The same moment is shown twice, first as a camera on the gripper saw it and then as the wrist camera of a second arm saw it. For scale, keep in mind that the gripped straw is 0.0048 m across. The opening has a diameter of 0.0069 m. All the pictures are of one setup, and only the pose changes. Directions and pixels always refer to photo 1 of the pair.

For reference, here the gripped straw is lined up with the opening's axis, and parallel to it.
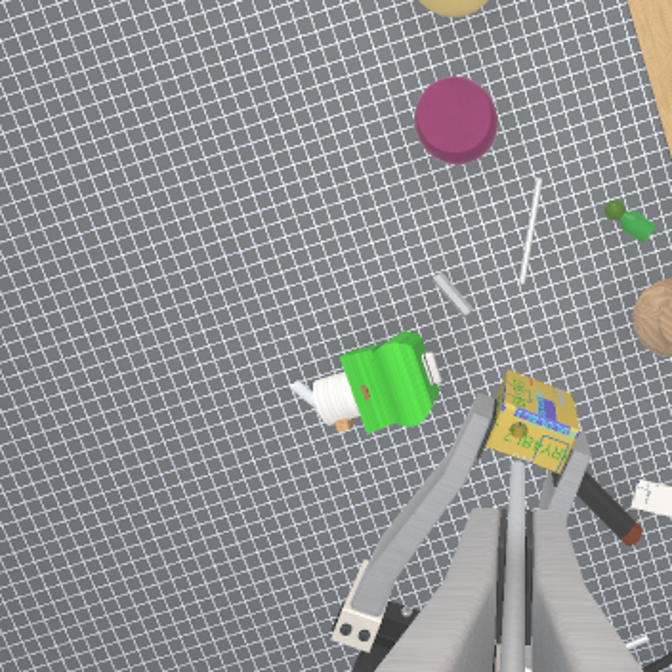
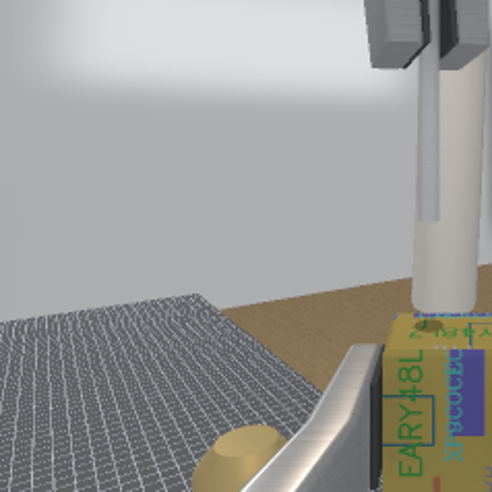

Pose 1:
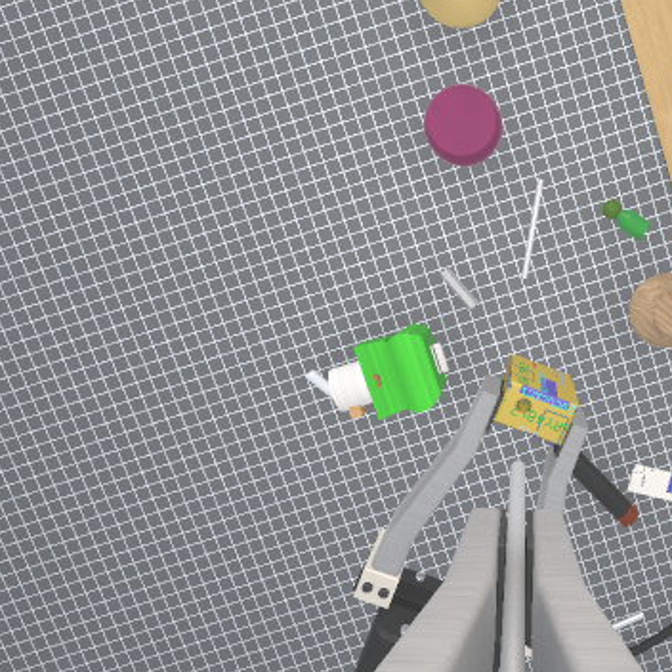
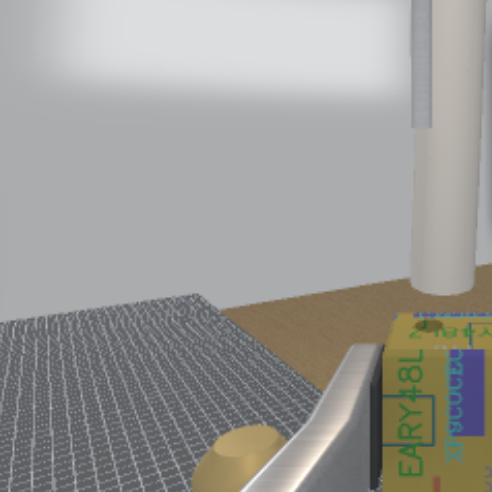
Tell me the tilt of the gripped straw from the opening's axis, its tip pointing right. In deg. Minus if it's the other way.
0
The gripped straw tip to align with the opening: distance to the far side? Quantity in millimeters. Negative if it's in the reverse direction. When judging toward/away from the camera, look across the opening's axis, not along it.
0.0
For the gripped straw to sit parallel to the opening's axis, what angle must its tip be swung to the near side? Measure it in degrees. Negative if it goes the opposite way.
0
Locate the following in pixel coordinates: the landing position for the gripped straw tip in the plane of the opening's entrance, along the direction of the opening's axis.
[519, 405]
